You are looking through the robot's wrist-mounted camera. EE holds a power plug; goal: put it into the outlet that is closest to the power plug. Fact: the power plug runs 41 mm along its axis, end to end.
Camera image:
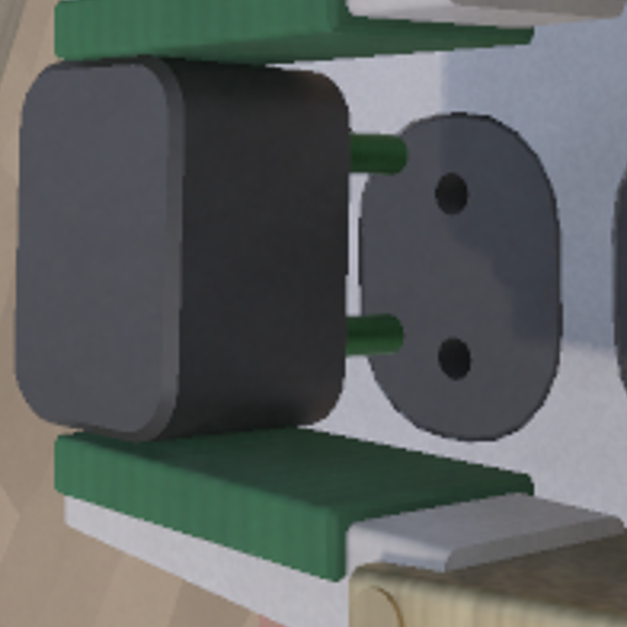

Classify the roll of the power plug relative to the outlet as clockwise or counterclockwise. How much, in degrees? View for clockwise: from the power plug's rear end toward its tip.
1 degree clockwise

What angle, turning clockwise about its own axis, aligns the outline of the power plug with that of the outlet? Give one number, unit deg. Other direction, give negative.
-1

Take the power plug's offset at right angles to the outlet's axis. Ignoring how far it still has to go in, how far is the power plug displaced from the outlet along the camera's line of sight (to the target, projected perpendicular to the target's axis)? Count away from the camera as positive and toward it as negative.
-6.6 mm

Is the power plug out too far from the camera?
No

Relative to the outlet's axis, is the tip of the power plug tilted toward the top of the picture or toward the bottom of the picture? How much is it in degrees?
1 degree down

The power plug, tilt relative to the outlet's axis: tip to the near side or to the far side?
far side

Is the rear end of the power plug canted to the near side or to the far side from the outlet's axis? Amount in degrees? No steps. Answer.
4 degrees to the near side

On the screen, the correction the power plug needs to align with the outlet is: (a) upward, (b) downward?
(b) downward

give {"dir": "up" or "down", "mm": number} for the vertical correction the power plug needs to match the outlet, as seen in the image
{"dir": "down", "mm": 3.8}

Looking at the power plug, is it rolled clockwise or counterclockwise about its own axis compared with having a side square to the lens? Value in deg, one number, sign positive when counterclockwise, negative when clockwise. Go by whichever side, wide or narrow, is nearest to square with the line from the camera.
-3
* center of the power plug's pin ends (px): (393, 244)
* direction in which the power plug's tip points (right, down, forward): [0.80, 0.03, 0.60]
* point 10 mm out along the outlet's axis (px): (391, 280)
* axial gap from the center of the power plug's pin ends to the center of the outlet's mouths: 16.2 mm
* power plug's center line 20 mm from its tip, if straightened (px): (249, 250)
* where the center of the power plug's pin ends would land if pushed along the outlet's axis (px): (495, 240)
